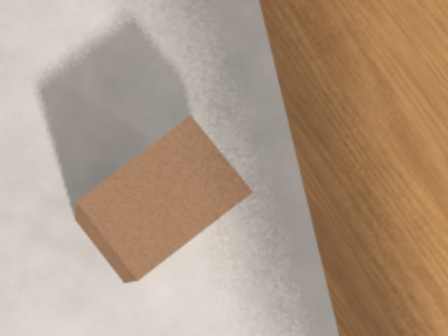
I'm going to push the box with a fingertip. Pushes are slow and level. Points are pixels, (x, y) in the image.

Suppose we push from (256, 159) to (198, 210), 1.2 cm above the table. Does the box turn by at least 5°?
Yes
